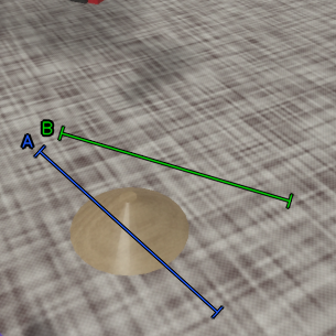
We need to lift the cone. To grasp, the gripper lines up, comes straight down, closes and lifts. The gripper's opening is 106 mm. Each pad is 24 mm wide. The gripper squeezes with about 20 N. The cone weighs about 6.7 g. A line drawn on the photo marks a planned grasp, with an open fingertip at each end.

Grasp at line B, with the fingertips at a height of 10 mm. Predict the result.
The fingers miss it, and close on air.
